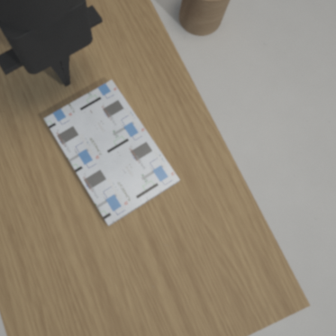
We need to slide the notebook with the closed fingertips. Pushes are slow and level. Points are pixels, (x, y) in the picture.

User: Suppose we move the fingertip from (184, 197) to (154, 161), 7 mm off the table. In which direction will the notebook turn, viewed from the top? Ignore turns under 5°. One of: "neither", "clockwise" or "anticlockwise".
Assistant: anticlockwise
